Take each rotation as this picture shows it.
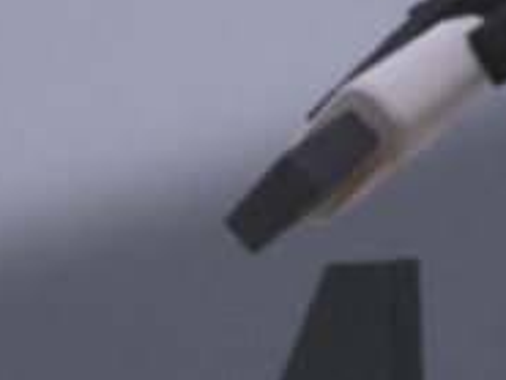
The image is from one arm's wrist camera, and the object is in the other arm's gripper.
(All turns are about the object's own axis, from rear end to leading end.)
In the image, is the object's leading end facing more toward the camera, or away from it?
toward

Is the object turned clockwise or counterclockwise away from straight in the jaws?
counterclockwise

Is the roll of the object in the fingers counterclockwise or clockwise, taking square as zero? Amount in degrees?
counterclockwise, 16.4°
